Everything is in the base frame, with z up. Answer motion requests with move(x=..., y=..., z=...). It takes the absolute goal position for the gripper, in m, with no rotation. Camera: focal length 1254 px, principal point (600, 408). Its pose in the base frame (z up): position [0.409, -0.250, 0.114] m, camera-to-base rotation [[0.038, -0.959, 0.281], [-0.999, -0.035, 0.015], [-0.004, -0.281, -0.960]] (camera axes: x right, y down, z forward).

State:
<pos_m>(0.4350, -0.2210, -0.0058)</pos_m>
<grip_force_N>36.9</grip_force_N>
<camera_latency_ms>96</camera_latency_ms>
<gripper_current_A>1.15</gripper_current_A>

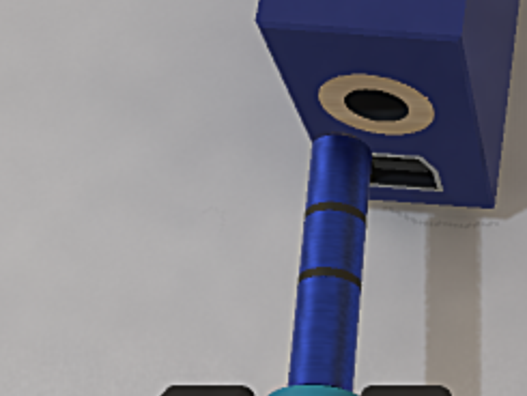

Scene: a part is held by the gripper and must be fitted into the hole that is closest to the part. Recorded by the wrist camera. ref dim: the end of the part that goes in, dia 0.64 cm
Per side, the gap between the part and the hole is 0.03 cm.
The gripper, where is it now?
(0.4350, -0.2210, -0.0058)
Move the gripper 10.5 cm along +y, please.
move(x=0.4350, y=-0.1160, z=-0.0058)
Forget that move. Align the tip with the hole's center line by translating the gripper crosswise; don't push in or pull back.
move(x=0.4348, y=-0.2243, z=-0.0048)
